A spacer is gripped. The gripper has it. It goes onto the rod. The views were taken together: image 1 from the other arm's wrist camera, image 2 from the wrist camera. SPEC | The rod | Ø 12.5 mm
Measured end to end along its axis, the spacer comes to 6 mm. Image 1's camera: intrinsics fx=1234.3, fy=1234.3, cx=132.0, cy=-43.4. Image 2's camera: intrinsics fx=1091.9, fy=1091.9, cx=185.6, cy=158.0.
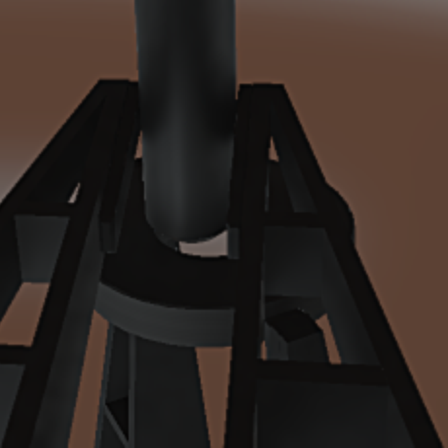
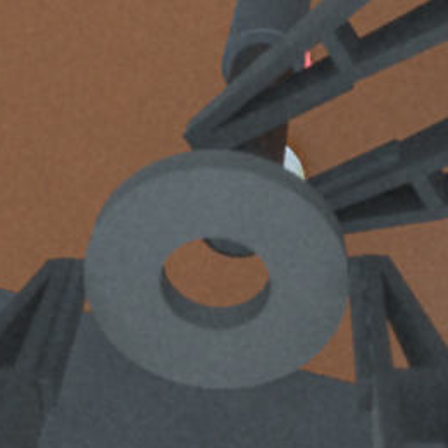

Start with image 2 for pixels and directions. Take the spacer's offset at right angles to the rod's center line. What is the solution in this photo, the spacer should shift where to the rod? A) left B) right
B
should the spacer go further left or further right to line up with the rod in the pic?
further right
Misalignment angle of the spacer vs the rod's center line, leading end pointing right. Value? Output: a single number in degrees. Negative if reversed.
-2
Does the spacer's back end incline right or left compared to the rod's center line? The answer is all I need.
right
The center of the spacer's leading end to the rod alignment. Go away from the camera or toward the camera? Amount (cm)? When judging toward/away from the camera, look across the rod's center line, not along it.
toward, 0.46 cm
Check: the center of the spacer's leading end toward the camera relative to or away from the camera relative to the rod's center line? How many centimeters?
away, 0.46 cm
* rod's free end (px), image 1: (192, 224)
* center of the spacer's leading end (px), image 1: (212, 222)
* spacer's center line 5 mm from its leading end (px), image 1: (213, 253)
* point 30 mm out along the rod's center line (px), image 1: (199, 402)
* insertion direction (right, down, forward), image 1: [-0.05, -0.93, -0.37]
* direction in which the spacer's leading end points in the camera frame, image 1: [-0.07, -0.94, -0.34]
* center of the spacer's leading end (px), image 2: (217, 262)
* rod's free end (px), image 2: (235, 230)
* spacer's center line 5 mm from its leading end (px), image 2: (215, 281)
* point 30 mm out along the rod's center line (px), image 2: (214, 356)
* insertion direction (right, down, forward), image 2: [0.13, -0.47, 0.87]
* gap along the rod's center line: 0.25 cm
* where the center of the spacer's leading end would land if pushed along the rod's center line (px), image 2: (219, 253)
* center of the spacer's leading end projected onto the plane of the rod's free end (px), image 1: (211, 206)
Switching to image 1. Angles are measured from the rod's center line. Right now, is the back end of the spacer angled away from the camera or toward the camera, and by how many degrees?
Toward the camera, 2 degrees
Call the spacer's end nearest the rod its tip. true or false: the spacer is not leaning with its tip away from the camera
false
